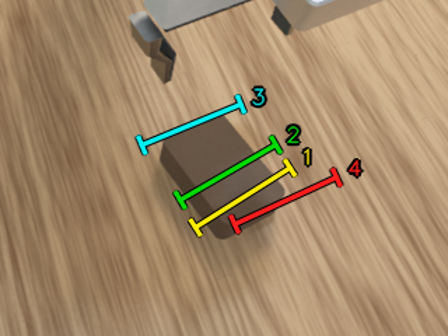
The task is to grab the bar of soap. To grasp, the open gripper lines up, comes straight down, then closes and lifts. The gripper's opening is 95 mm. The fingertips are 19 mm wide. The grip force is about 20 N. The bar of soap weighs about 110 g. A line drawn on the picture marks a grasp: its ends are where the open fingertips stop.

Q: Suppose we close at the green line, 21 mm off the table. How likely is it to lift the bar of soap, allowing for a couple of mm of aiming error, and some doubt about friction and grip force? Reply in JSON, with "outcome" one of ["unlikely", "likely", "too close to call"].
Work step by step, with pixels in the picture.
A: Open fingertips: (180, 200) and (275, 144)
Way in: clear.
The fingers overlap it by 5 mm from their tips.
Width at the pads: 57 mm
Once gripped, the pads press on it head-on.
Weight: about 110 g
Center of mass: (219, 174), 5 mm horizontally from the middle of where it's gripped
The pads can hold that.
Answer: {"outcome": "likely"}
